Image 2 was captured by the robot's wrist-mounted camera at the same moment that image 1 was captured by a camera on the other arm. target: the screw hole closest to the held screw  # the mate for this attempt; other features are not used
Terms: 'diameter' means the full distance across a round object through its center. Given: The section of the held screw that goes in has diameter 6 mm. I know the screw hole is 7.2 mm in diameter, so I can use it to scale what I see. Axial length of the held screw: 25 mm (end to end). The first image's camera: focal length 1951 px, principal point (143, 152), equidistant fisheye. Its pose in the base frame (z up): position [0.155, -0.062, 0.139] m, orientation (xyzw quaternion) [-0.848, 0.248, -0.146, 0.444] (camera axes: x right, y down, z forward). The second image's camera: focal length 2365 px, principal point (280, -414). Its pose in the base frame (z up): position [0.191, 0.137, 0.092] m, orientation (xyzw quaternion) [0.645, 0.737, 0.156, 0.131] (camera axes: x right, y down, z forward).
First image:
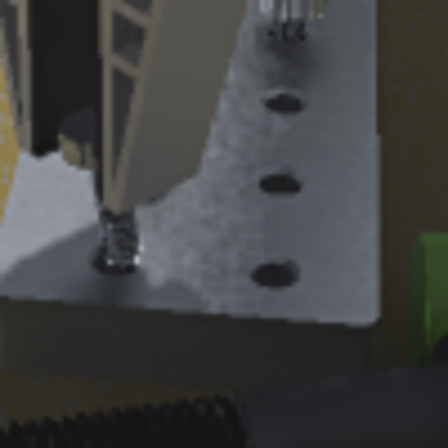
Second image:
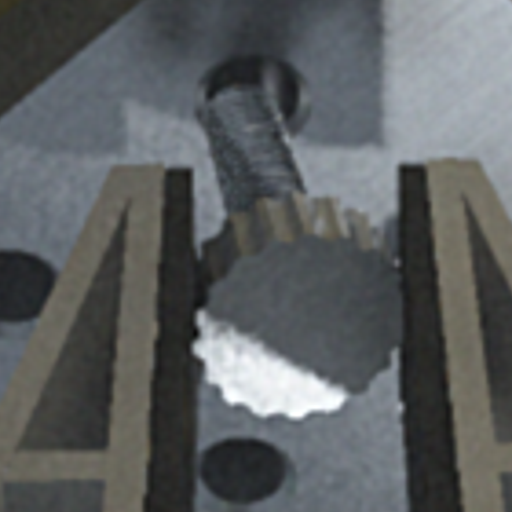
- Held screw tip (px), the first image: (122, 256)
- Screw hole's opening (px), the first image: (115, 259)
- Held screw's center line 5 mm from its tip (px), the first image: (118, 230)
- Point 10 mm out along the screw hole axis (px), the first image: (116, 210)
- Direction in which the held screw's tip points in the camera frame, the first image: [0.12, 0.87, 0.48]
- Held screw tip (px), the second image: (240, 116)
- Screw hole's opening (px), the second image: (252, 102)
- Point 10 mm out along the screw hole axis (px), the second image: (252, 186)
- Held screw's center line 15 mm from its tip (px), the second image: (276, 236)
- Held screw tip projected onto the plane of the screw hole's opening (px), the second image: (240, 111)
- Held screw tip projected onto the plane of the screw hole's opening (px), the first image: (122, 259)
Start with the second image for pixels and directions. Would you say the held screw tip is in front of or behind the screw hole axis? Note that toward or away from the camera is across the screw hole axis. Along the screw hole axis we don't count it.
Behind
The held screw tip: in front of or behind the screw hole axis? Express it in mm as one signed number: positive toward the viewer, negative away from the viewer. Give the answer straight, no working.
-1
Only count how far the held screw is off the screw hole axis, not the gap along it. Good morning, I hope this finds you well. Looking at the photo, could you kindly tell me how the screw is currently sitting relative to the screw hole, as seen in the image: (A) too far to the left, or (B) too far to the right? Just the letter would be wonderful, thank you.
A
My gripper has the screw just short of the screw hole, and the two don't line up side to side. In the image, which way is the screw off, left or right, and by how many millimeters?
Left, 1 mm
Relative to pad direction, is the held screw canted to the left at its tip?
Yes
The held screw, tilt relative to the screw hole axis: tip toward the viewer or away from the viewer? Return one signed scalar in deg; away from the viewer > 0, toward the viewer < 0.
3.2
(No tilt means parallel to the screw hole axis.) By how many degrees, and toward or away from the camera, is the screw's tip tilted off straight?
3.2 degrees, away from the camera.
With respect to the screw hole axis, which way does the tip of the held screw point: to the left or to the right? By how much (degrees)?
Left, 9.8 degrees
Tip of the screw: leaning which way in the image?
Left
